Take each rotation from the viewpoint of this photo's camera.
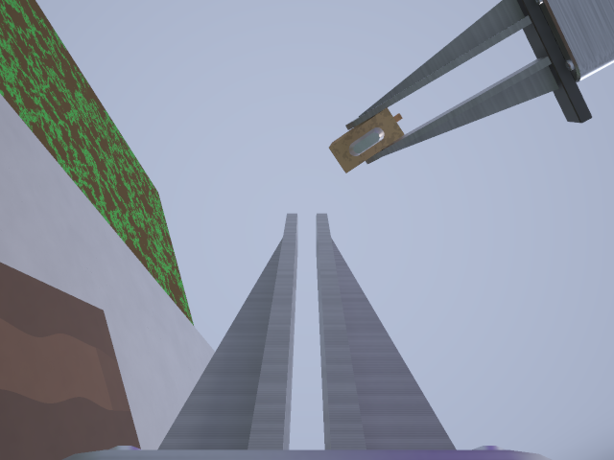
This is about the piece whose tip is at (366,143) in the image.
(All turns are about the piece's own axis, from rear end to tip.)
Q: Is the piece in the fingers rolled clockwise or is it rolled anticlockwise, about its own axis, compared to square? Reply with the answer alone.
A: anticlockwise
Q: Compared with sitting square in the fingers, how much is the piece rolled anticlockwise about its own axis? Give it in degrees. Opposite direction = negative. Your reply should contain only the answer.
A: 4
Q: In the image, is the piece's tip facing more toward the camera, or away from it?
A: toward
